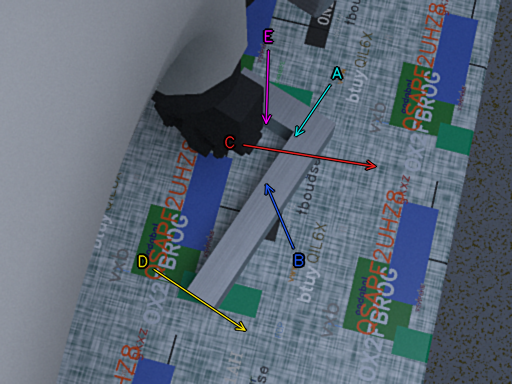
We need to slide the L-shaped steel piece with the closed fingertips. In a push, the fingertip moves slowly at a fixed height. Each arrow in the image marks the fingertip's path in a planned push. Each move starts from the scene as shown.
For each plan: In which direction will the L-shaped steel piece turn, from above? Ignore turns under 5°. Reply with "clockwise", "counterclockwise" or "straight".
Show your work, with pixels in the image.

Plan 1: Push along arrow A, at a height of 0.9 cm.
Center of mass: (264, 181)
Path: (330, 85) to (295, 135)
Looking along the push, its line passes 0.1 cm right of the center of mass.
That leaves almost no lever to turn it.
Answer: straight

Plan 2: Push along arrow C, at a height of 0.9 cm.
Center of mass: (264, 181)
Path: (243, 145) to (374, 166)
Looking along the push, its line passes 2.5 cm left of the center of mass.
Pushing on the left turns it clockwise.
Answer: clockwise
